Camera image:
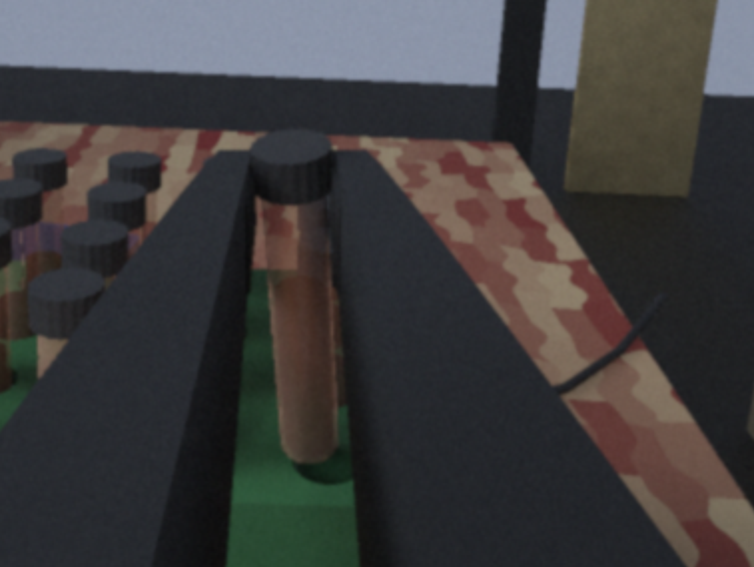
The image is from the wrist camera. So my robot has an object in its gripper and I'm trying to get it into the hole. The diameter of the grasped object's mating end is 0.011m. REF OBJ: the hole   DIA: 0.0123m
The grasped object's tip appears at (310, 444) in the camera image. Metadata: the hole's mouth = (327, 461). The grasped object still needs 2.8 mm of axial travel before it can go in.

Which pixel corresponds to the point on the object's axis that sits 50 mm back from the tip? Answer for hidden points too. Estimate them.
(295, 218)
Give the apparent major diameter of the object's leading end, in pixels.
51 px
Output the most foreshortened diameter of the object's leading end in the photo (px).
37 px
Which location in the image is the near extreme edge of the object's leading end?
(309, 463)
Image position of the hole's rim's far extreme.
(328, 442)
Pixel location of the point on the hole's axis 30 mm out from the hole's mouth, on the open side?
(334, 320)
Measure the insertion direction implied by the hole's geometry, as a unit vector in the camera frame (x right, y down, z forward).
[-0.03, 0.97, 0.26]
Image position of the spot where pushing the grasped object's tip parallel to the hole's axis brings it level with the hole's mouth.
(309, 457)
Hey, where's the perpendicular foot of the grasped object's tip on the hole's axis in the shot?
(328, 449)
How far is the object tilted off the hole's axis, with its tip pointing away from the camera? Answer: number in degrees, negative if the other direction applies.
+8
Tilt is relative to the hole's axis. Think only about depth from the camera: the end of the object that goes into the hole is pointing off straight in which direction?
Away from the camera
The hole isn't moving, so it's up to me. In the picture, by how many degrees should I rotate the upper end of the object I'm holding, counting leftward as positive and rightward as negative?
-5°
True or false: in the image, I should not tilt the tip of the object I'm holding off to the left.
False
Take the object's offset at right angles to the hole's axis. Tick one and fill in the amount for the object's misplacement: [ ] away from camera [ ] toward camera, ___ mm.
Away from camera, 1.1 mm
